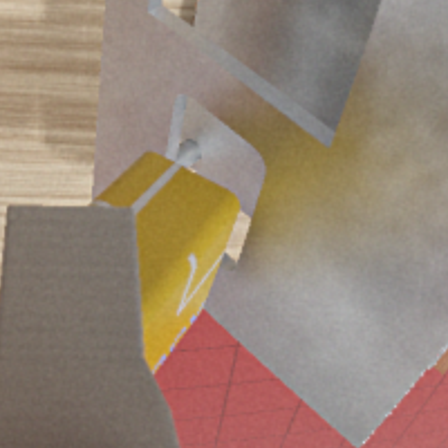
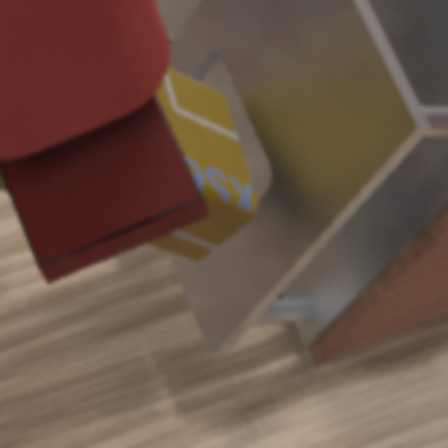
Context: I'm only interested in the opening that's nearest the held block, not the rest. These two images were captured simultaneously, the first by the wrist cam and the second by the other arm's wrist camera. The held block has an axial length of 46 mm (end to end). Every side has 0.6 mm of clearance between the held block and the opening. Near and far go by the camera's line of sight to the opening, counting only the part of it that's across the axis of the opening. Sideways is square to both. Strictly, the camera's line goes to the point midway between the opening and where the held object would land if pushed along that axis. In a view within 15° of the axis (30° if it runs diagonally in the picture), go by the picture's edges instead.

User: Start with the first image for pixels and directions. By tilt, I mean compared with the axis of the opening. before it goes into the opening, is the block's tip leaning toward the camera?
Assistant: no
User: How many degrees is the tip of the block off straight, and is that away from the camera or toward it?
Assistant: 17°, away from the camera
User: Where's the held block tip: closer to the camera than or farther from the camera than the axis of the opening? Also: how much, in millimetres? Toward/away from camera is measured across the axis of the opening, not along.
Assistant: farther, 7.0 mm
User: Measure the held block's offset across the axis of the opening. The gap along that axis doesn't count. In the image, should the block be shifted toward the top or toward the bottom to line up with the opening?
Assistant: Toward the top
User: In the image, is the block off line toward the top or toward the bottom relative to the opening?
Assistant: Toward the bottom
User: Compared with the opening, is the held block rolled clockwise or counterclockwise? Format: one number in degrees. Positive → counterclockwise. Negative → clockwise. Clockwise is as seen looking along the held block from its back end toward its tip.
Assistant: +1
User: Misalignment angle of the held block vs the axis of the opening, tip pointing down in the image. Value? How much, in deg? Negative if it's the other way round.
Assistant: -10
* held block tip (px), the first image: (173, 236)
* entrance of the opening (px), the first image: (206, 188)
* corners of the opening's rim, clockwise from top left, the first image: (177, 86), (269, 160), (232, 277), (156, 209)
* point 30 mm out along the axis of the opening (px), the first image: (55, 287)
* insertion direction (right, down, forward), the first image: [0.75, -0.39, 0.54]
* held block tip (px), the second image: (208, 176)
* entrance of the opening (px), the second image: (220, 142)
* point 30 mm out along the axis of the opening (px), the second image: (77, 141)
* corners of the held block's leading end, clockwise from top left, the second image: (158, 142), (223, 87), (262, 213), (193, 268)
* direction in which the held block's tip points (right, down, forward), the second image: [0.63, 0.23, 0.74]
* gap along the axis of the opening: 6.1 mm
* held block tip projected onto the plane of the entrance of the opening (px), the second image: (236, 176)
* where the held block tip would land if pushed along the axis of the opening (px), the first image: (199, 218)
